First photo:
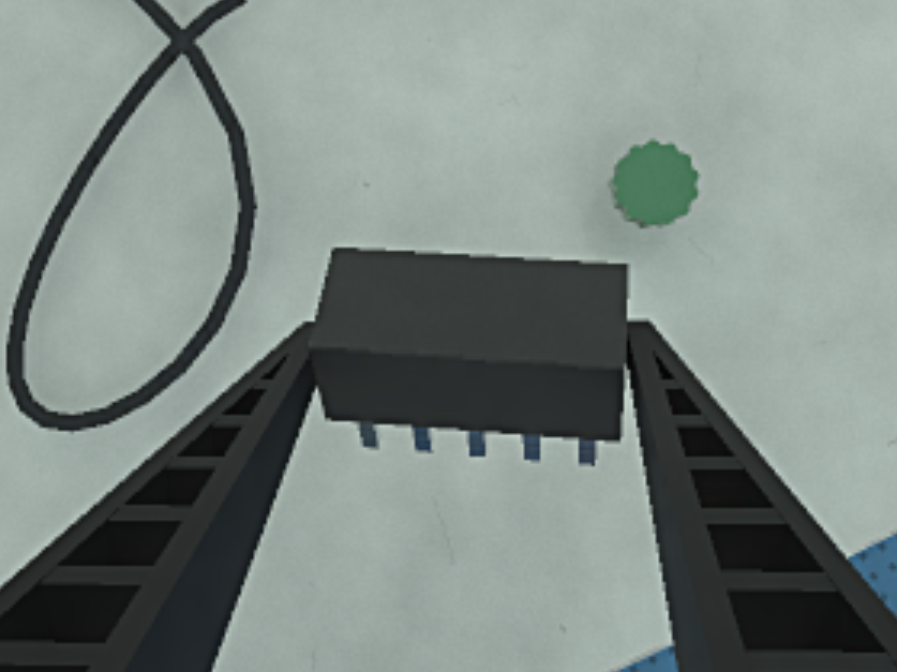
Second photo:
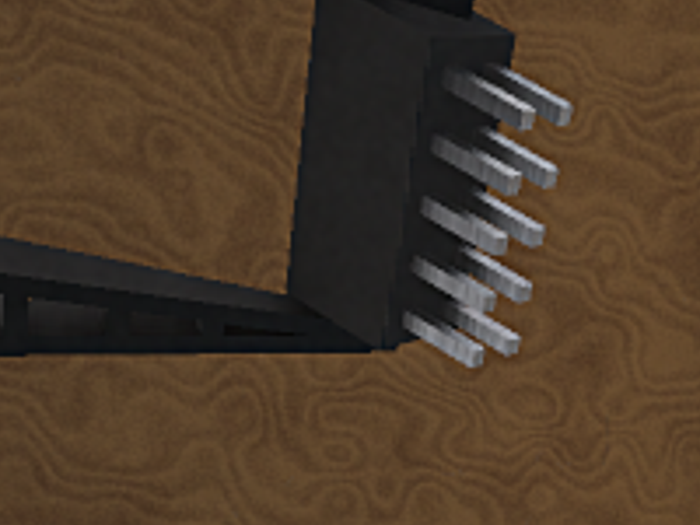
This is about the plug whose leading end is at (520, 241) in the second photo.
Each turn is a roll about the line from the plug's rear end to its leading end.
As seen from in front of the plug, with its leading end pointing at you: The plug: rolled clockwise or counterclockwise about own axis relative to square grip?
Counterclockwise
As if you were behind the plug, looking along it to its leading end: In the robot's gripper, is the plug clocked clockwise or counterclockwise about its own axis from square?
Clockwise
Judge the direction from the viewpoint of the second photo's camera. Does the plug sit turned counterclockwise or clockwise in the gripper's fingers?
Counterclockwise
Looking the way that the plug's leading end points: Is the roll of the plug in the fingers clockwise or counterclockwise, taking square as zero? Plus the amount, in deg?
Clockwise, 4.8 degrees
